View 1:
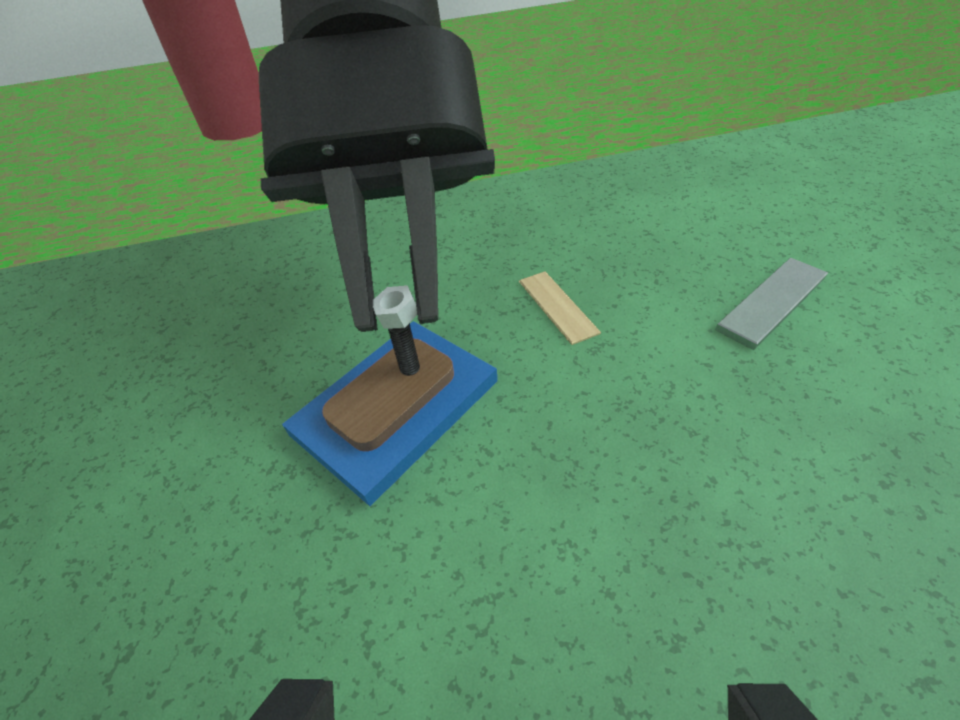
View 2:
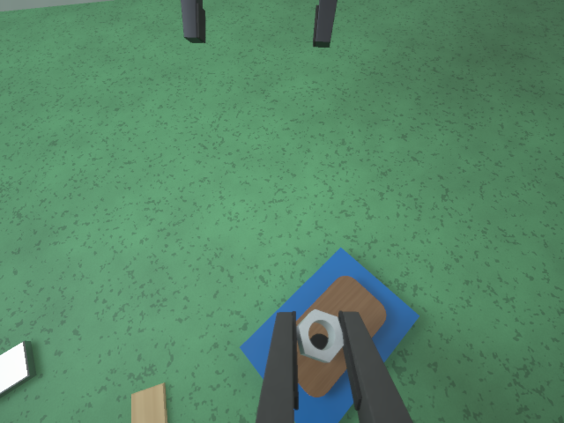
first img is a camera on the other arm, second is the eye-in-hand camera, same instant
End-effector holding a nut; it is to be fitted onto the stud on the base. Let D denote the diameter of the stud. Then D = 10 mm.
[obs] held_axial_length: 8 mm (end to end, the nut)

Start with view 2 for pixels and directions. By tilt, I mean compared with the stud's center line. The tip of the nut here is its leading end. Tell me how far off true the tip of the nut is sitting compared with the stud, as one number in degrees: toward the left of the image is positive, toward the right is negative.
11°
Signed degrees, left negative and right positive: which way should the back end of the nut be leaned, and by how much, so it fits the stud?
-11°
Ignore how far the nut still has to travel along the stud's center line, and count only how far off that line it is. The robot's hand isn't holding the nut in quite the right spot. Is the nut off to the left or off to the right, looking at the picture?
It's off to the left.
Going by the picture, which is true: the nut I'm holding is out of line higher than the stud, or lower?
higher
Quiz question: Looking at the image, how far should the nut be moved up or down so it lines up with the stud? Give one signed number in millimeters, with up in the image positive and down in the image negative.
-3.1 mm
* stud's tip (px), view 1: (398, 324)
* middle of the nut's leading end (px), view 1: (399, 314)
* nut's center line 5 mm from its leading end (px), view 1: (395, 305)
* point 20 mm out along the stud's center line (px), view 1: (388, 287)
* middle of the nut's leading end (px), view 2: (316, 336)
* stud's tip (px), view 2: (320, 346)
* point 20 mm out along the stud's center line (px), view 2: (325, 343)
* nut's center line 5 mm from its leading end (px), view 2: (319, 335)
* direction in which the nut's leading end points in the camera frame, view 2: [-0.14, 0.50, 0.85]
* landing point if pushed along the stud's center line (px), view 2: (314, 338)
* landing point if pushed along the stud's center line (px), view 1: (403, 328)
